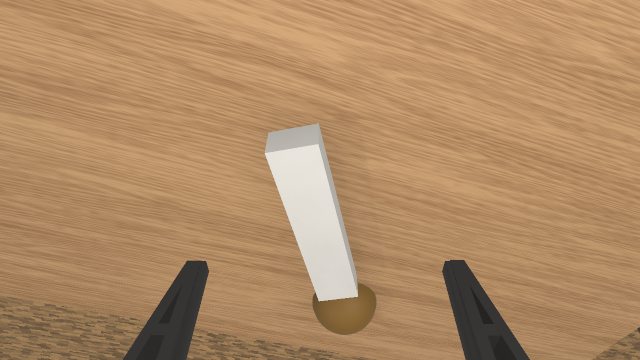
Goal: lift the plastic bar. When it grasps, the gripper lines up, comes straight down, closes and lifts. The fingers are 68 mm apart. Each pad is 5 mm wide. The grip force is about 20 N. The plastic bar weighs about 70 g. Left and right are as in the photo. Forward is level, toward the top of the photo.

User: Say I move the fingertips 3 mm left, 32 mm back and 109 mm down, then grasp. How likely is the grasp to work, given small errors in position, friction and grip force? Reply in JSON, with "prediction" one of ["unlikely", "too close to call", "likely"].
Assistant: {"prediction": "too close to call"}
